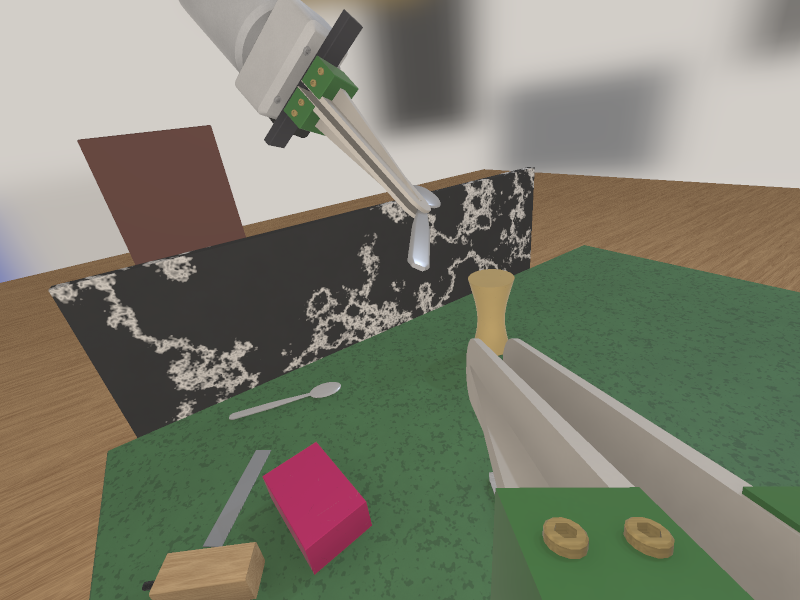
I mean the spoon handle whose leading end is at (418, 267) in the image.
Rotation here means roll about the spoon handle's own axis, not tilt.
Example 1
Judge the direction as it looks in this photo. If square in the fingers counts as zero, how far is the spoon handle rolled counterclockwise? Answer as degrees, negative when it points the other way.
18
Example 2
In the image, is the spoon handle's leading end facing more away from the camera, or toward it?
toward
